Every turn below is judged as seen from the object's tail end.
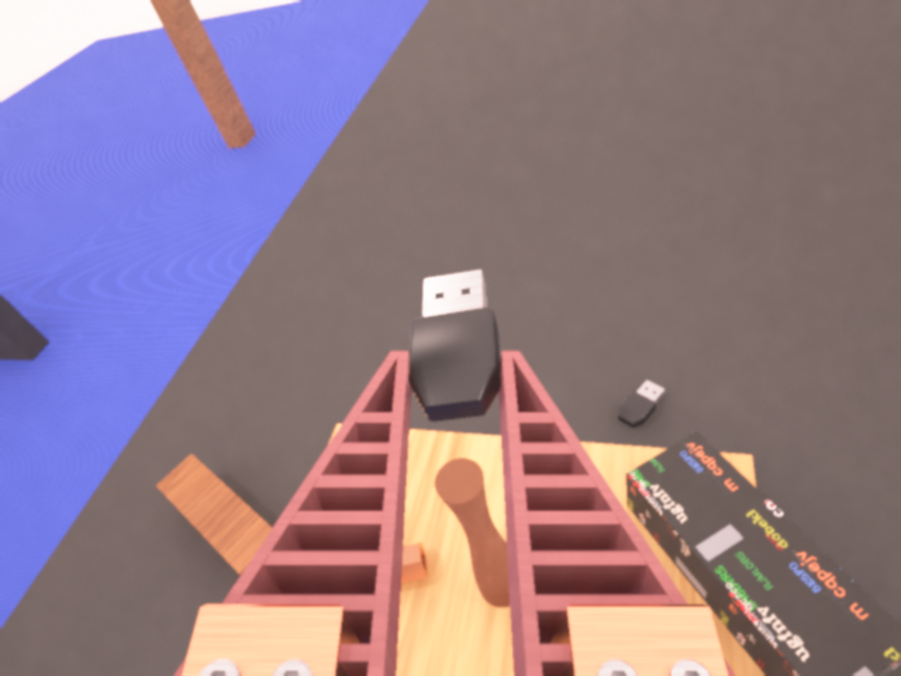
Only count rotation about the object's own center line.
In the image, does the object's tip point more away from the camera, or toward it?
away
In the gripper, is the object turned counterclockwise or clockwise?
counterclockwise
